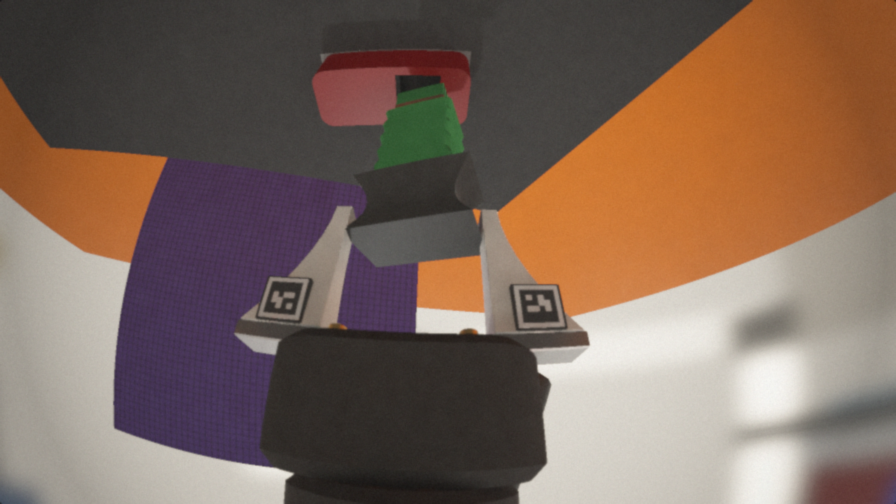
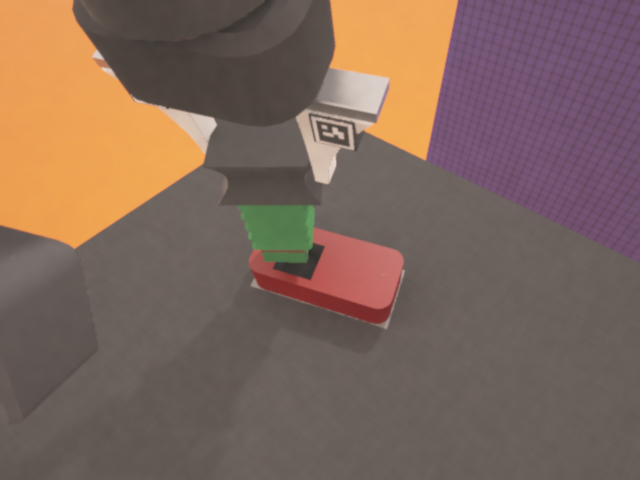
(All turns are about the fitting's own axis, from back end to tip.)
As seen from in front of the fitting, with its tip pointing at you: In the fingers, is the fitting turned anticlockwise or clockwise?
clockwise
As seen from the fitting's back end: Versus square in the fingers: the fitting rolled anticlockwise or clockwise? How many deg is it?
anticlockwise, 18 deg
